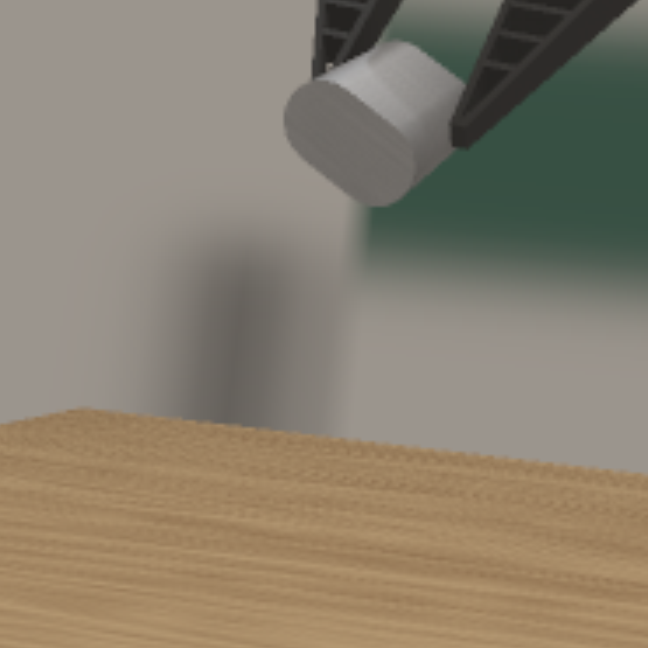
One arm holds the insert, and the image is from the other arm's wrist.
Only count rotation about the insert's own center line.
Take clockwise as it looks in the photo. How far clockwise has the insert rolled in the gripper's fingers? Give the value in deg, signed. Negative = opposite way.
26.5
